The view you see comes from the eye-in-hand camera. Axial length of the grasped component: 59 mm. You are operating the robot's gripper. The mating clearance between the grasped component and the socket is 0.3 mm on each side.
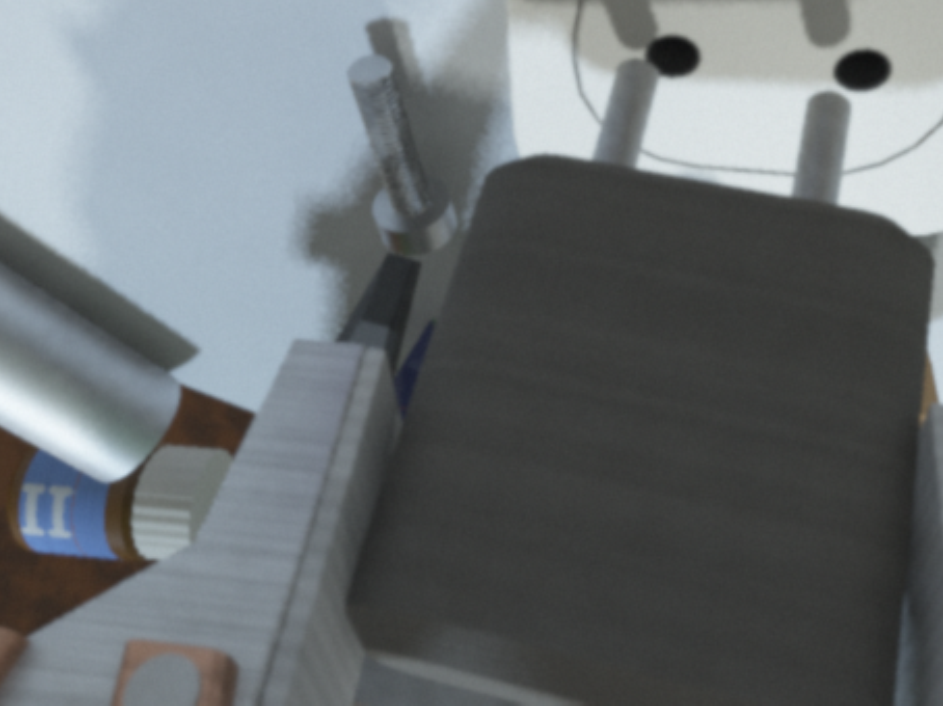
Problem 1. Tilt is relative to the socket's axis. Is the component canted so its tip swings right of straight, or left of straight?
Right
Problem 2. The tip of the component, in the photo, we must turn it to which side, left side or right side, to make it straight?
left
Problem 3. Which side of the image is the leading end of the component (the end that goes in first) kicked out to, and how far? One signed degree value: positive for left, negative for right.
-8°
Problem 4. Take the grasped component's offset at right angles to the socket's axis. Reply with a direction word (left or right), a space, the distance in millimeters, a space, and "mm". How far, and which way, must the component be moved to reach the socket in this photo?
right 3 mm
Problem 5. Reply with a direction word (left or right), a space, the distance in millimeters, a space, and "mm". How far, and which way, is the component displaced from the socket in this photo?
left 3 mm
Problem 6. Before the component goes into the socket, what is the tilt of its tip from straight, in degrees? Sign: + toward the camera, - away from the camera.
+11°
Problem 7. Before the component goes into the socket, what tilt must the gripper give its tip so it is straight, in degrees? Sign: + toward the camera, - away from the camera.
-11°
